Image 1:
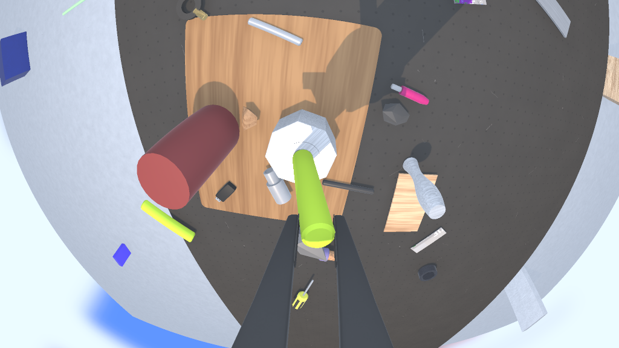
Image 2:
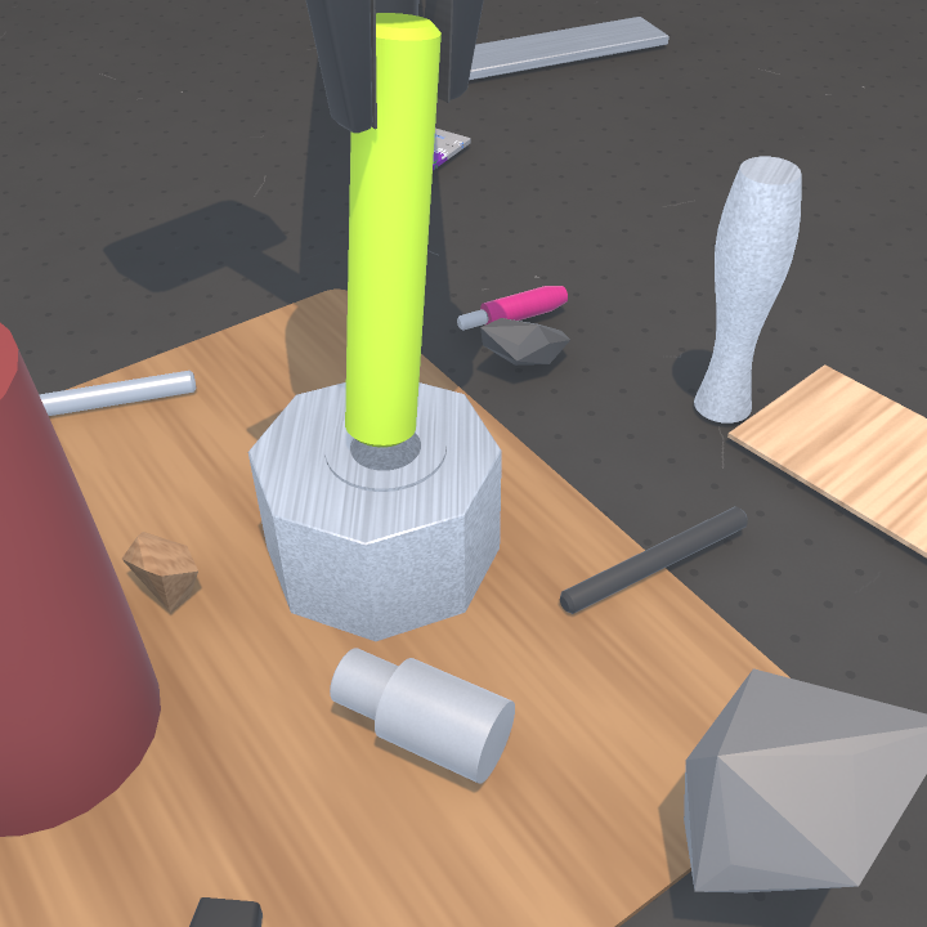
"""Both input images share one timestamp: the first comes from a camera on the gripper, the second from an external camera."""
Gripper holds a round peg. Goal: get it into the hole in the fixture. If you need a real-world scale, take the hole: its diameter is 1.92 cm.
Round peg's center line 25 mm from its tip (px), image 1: (305, 170)
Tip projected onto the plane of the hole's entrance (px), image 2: (381, 442)
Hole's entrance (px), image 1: (302, 158)
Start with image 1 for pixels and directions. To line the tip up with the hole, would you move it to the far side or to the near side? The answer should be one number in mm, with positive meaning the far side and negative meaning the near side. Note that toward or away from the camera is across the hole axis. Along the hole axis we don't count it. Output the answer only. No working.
1.9
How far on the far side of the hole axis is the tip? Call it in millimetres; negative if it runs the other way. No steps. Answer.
-1.9
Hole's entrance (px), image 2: (385, 446)
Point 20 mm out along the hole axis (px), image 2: (381, 388)
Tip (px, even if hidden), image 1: (302, 158)
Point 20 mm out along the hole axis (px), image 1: (300, 168)
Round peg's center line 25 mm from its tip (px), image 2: (383, 349)
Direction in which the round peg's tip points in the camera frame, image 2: [-0.08, 0.83, 0.55]
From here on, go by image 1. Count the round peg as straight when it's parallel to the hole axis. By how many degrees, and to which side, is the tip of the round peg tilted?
9° to the left
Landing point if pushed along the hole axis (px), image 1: (302, 156)
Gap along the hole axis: 3.9 mm
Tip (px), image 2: (380, 432)
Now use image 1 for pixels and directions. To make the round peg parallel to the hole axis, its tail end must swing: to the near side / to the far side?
Far side
